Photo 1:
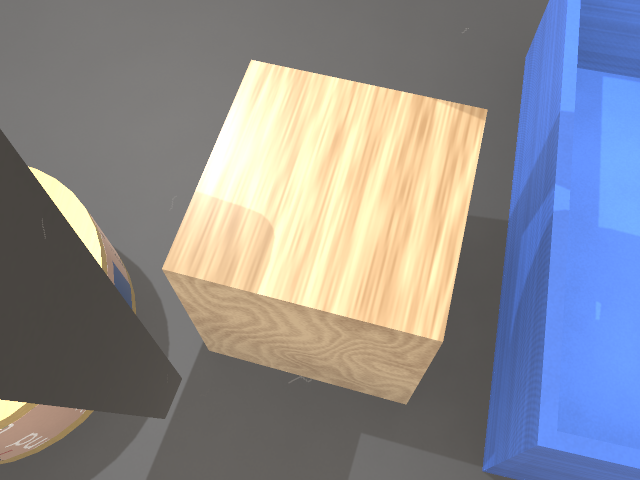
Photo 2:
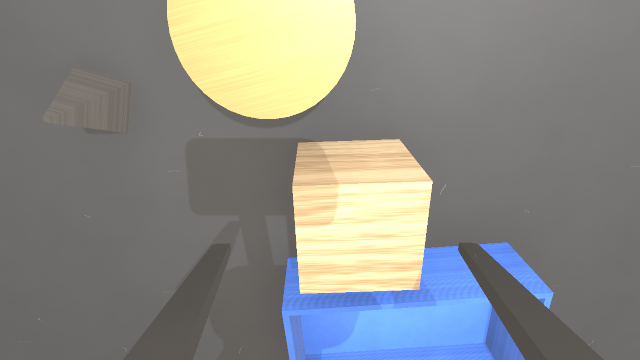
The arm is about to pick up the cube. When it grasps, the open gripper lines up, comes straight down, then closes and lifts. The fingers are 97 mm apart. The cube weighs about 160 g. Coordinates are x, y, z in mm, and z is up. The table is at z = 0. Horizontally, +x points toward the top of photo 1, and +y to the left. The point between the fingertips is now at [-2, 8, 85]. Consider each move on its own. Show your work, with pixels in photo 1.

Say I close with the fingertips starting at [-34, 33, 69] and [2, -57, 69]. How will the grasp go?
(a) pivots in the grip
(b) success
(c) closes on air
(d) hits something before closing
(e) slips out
Open fingertips: [148, 331] and [553, 179]
Their height above the table: 69 mm
Way in: clear.
Between the pads: nothing. They close 5 mm short of it.
Answer: c

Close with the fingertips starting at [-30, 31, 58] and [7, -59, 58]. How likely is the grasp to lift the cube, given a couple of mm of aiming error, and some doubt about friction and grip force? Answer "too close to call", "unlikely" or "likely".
Open fingertips: [171, 328] and [542, 188]
Their height above the table: 58 mm
Way in: clear.
The fingers overlap it by 6 mm from their tips.
They meet a corner or a slope.
That's too steep for friction to hold.
Answer: unlikely

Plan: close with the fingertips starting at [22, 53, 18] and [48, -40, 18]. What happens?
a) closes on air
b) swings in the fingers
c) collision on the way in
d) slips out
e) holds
Open fingertips: [147, 213] and [431, 146]
Their height above the table: 18 mm
Way in: clear.
The fingers overlap it by 46 mm from their tips.
They meet a corner or a slope.
That's too steep for friction to hold.
Answer: d

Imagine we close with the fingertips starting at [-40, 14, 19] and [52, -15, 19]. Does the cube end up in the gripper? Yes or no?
Open fingertips: [258, 408] and [356, 134]
Their height above the table: 19 mm
Way in: clear.
The fingers overlap it by 45 mm from their tips.
Width at the pads: 64 mm
Once gripped, the pads press on it head-on.
Weight: about 160 g
Center of mass: [333, 242], 7 mm horizontally from the middle of where it's gripped
The pads can hold that.
Answer: Yes

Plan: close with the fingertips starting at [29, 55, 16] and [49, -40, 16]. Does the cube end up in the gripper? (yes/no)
Open fingertips: [147, 198] and [429, 147]
Their height above the table: 16 mm
Way in: clear.
The fingers overlap it by 48 mm from their tips.
They meet a corner or a slope.
That's too steep for friction to hold.
Answer: no
